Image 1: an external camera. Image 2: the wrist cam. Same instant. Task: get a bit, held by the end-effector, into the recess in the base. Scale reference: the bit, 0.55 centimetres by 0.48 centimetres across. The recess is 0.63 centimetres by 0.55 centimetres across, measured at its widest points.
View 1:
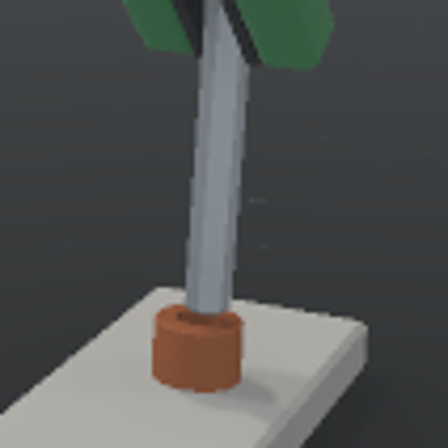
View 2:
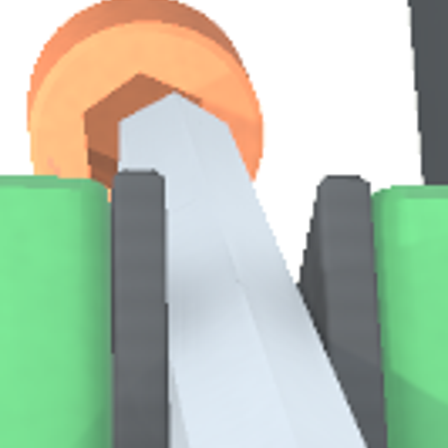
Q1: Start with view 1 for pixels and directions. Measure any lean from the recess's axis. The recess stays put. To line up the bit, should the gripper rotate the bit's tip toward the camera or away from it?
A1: Rotate the tip 2.6° away from the camera.
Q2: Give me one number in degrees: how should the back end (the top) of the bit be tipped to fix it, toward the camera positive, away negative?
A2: +2.6°
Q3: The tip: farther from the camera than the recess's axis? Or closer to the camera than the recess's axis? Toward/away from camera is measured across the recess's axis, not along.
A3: Closer
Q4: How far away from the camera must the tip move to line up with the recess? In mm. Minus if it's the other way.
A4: 0.6
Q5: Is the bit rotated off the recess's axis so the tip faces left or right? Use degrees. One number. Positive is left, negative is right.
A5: 0.8
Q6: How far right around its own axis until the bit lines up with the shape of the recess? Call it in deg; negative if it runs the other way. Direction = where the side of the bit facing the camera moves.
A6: 7.9
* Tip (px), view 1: [207, 309]
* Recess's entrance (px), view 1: [199, 317]
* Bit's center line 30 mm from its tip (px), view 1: [225, 64]
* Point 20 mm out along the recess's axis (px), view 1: [208, 158]
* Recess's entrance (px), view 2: [146, 139]
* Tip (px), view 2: [172, 151]
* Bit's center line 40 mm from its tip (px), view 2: [245, 394]
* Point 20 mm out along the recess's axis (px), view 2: [173, 259]
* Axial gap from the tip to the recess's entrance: 1.3 mm
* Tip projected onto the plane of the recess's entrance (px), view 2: [170, 144]
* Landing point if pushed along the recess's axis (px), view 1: [206, 319]
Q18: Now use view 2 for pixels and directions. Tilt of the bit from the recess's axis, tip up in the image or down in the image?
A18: Down
